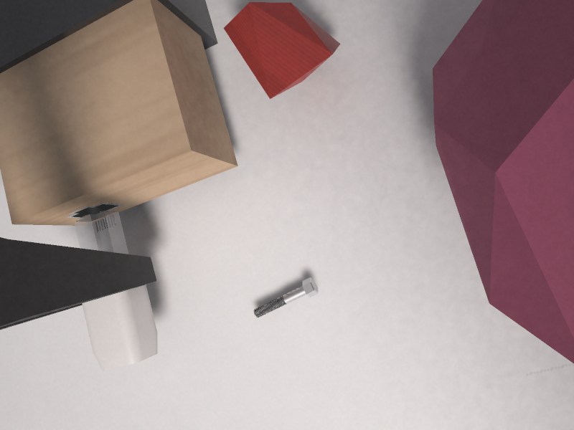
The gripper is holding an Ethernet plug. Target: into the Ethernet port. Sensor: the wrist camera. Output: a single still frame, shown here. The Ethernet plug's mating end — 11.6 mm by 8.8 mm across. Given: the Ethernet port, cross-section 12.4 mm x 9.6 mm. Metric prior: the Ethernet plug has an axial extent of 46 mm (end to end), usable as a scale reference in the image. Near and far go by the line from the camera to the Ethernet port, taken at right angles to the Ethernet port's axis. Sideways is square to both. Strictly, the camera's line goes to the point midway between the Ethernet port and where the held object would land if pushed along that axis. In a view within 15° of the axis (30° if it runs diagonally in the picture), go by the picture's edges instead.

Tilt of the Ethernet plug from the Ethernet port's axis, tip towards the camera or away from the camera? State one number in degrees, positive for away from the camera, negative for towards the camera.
-0.3
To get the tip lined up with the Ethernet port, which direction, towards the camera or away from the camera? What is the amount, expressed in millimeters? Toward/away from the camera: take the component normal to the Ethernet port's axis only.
0 mm
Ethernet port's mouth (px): [95, 210]
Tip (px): [96, 216]
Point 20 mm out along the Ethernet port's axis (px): [110, 273]
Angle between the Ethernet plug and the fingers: 90.1 deg
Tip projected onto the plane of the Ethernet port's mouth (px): [95, 211]
